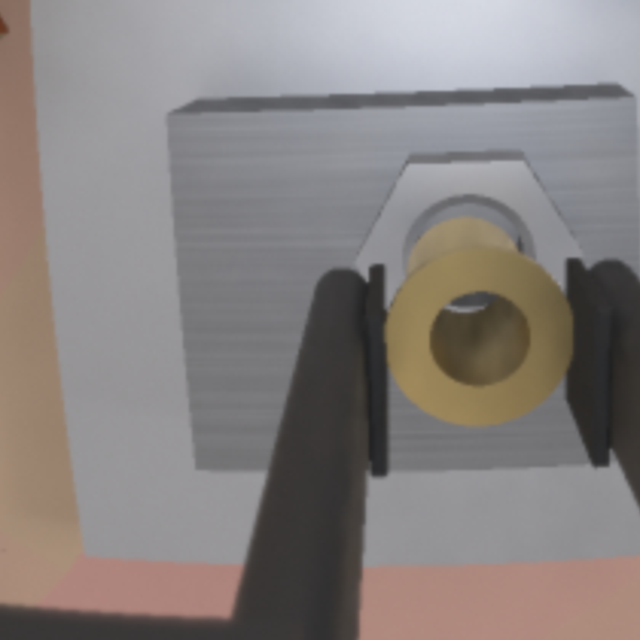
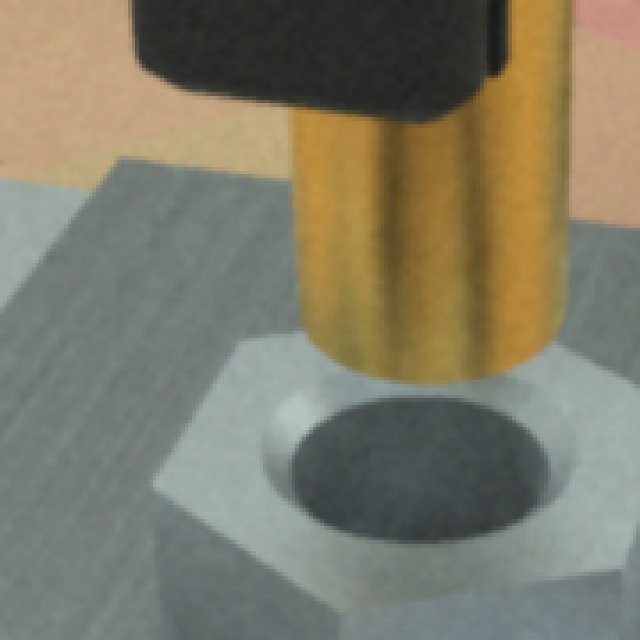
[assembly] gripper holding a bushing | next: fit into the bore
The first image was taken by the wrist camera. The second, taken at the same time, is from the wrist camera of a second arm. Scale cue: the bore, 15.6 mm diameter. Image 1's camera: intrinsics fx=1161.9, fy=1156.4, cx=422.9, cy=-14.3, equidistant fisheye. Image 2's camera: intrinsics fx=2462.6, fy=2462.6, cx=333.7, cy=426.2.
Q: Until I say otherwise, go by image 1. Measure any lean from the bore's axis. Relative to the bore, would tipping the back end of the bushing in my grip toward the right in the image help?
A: No
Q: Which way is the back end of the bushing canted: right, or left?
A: It's canted right.
